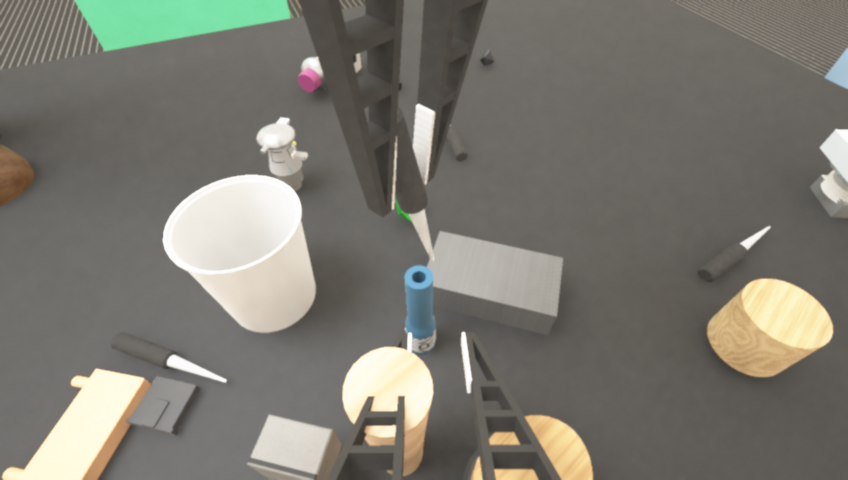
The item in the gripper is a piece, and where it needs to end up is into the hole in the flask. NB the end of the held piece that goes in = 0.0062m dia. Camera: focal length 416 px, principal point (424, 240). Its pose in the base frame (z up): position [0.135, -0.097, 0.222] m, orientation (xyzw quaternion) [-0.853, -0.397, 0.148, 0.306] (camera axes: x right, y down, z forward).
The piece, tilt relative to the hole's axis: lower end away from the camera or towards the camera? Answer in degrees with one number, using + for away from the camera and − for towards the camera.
4

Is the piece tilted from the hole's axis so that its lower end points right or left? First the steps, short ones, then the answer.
Lower end at (432, 259)
50 mm back along its center line: (404, 174)
If it were straight, that would be at (433, 163)
The difference has a component of 29.9 px left
At about 3.21 px/mm, that's 29.9 / 3.21 = 9.3 mm
Its top leans asin(9.3 / 50) = 11° that way, so its lower end points right
So: Right

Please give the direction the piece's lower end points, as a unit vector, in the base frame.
[0.06, 0.19, -0.98]

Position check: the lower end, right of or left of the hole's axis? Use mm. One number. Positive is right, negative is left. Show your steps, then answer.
Lower end at (432, 259), hole at (418, 277)
Gap along the axis ≈ 21.1 mm
Pushed straight in, it lands at (432, 288)
Its miss has a component of 13.3 px right
Scale that way ≈ 2.23 px/mm
Offset = 13.3 / 2.23 = 6.0 mm
So: 6.0

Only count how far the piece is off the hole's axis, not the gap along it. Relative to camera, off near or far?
Near

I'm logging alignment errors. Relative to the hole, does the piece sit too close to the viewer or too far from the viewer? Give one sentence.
It sits too close to the viewer.

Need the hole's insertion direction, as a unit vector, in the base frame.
[0.00, 0.00, -1.00]

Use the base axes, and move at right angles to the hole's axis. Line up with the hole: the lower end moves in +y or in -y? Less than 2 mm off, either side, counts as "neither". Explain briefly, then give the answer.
Move right ≈ -6.0 mm, along [0.64, 0.77, 0.00]
Move away from the camera ≈ 6.2 mm, along [-0.77, 0.64, 0.00]
y: -6.0 × 0.77 + 6.2 × 0.64 = -0.7 mm
So: neither

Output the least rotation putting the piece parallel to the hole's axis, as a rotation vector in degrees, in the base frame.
[-11, 4, 0]

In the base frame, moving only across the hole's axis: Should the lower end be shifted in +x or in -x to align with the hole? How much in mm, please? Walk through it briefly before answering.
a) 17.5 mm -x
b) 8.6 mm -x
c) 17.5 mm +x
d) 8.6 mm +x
Move right ≈ -6.0 mm, along [0.64, 0.77, 0.00]
Move away from the camera ≈ 6.2 mm, along [-0.77, 0.64, 0.00]
x: -6.0 × 0.64 + 6.2 × -0.77 = -8.6 mm
So: b
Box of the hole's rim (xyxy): [411, 271, 426, 283]
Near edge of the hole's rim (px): (418, 283)
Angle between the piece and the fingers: 17 degrees
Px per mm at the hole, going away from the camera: 1.8
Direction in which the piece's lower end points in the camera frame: [0.19, 0.57, 0.80]
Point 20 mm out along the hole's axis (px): (418, 249)
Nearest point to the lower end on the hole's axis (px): (418, 248)
